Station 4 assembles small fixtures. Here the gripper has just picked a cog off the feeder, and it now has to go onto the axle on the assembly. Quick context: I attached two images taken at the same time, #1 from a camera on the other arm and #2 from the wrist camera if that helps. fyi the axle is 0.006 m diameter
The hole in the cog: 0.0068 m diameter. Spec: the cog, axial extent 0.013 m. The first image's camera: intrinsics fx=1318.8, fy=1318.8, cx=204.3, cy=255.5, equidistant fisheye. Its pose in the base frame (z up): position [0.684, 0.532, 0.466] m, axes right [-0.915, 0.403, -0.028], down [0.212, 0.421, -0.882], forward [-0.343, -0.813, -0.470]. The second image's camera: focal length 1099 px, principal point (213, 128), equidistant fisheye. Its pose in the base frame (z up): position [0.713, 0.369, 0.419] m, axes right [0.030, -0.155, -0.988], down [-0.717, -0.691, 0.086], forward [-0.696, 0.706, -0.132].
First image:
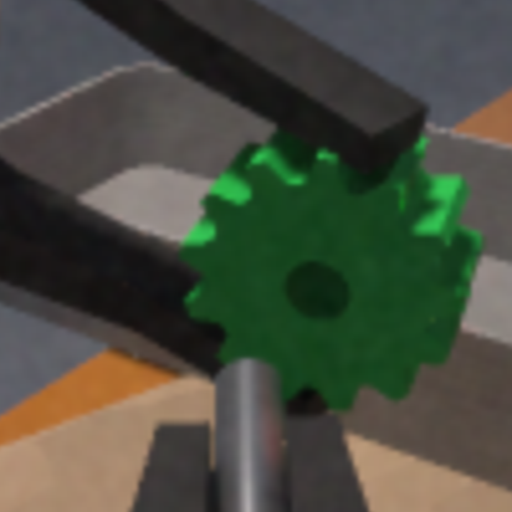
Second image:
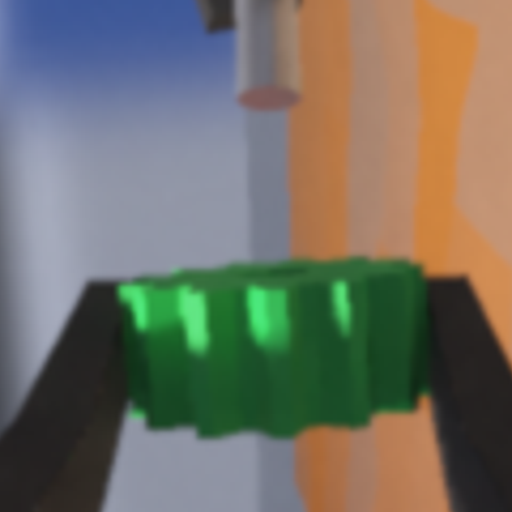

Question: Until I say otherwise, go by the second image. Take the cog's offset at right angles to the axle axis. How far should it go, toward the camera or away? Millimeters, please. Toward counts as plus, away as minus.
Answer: +7 mm
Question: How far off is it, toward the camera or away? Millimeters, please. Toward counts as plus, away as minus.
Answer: -7 mm
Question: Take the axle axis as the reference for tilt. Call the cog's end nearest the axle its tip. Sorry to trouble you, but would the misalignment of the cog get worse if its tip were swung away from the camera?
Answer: No
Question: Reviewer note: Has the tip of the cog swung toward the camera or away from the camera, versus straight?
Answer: The tip has swung 20° toward the camera.
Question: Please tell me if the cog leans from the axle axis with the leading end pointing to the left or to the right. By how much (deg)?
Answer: left, 3°
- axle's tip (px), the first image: (248, 385)
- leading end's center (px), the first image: (317, 291)
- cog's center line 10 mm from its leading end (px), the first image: (342, 244)
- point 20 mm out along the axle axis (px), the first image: (245, 256)
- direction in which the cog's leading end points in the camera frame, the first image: [-0.34, 0.47, -0.82]
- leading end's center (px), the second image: (272, 273)
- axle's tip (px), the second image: (269, 98)
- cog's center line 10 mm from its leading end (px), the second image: (279, 375)
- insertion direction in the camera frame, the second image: [-0.01, -0.93, 0.37]
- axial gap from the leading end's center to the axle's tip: 15 mm
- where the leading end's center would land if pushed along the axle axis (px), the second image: (268, 126)
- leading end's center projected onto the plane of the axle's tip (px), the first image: (326, 391)
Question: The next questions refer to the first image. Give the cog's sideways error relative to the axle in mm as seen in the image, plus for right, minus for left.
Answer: +7 mm
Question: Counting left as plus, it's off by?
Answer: -7 mm
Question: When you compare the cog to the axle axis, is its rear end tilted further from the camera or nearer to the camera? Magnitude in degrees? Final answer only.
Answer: further, 7°
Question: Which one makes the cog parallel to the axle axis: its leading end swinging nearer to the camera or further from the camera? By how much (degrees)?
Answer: further, 7°
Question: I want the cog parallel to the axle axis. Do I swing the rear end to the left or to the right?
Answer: left
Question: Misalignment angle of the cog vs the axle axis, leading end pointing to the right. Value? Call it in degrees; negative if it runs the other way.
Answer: -18
